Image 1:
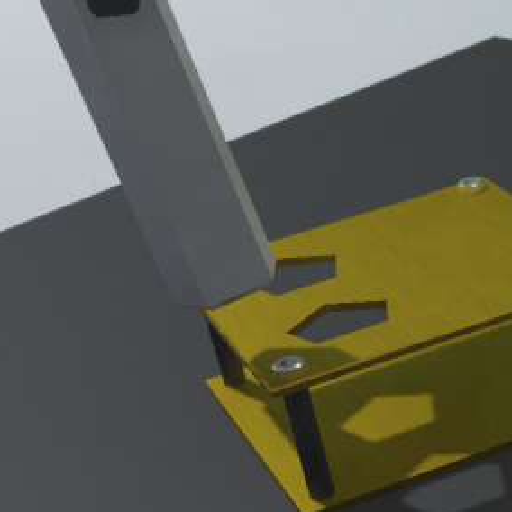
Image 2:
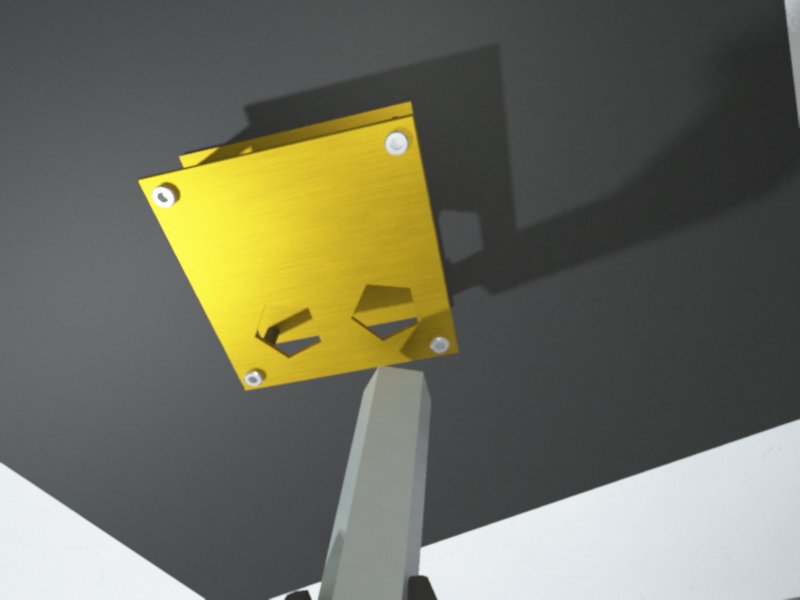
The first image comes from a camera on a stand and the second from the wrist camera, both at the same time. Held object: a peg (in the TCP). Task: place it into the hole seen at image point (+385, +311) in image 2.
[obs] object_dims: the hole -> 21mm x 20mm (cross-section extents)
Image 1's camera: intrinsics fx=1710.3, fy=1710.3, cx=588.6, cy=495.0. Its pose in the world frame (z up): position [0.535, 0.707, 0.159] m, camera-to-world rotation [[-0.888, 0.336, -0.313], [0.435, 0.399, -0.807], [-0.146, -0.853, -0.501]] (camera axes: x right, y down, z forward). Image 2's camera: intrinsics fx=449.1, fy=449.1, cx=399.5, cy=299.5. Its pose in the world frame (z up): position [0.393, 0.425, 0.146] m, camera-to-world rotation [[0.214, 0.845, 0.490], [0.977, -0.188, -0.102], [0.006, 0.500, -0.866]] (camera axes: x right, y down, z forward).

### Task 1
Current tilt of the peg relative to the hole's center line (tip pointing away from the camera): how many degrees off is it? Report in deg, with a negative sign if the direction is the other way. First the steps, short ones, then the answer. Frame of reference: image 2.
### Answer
If it were straight, the peg would be seen about 41° from end-on
It's seen about 49° from end-on
Its rear end leans 49 - 41 = 8° away from the camera, so its tip points toward the camera
Answer: -8

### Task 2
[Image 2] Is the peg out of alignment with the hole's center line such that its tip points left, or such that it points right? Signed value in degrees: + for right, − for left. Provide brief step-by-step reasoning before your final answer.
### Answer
Tip at (398, 385)
50 mm back along its center line: (373, 562)
If it were straight, that would be at (399, 547)
The difference has a component of 26.7 px left
At about 4.74 px/mm, that's 26.7 / 4.74 = 5.6 mm
Its rear end leans asin(5.6 / 50) = 6° that way, so its tip points right
Answer: 6

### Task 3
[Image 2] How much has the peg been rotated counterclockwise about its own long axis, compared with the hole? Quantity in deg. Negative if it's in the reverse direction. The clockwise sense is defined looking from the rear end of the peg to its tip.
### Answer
0

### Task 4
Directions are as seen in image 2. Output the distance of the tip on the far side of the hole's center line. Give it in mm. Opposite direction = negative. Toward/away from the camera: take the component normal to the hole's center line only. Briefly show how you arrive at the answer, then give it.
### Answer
Image 2: tip at (398, 385), hole at (385, 311)
Image 1: tip at (232, 291), hole at (342, 321)
Let g be the gap along the axis, d the offset away from image 2's camera, and s the offset to the right in image 2
s ≈ 4.3 mm
In image 2 it looks 22.2 mm out along the axis: 0.52 g + 0.85 d - 0.03 s = 22.2
In image 1 it looks 10.0 mm out along the axis: 0.92 g - 0.39 s = 10.0
Solving: g = 12.7 mm, d = 18.5 mm
Answer: 18.5

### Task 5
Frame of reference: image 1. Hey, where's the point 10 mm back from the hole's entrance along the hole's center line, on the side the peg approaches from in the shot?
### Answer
(330, 274)

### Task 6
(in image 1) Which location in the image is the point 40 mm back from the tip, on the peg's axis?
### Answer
(144, 86)

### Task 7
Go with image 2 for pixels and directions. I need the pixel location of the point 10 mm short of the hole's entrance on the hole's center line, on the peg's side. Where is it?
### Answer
(385, 329)

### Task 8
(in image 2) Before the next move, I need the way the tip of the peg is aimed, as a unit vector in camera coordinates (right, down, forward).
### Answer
[0.11, -0.61, 0.78]

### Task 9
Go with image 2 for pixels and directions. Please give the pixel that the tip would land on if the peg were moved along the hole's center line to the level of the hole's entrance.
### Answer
(398, 360)

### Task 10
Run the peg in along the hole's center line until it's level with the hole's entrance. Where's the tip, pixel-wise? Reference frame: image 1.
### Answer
(249, 351)

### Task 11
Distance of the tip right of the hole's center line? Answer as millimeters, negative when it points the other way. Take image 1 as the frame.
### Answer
-18.6

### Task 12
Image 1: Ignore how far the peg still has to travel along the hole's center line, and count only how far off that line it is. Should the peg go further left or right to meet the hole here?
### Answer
right

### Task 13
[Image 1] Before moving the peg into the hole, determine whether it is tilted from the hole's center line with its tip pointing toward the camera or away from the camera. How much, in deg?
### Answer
Toward, 7°

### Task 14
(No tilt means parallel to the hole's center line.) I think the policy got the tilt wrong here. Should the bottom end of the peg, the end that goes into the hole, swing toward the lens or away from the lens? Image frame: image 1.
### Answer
away
